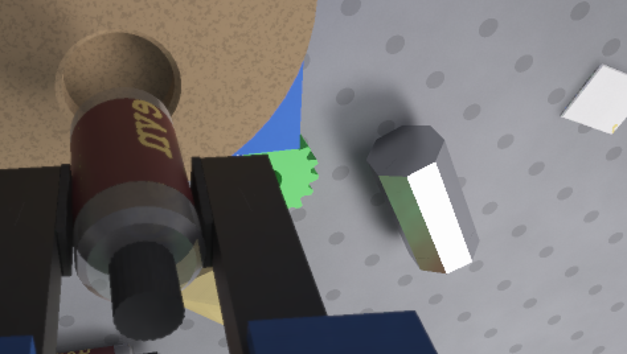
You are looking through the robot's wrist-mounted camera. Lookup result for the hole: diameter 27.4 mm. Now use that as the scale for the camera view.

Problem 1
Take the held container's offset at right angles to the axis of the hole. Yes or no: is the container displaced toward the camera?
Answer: No
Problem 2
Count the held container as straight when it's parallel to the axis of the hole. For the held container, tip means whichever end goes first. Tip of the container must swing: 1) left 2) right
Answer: 2
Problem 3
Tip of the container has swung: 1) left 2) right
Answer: 1
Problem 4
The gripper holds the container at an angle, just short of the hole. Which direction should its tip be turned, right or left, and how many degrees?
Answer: Right, 3 degrees
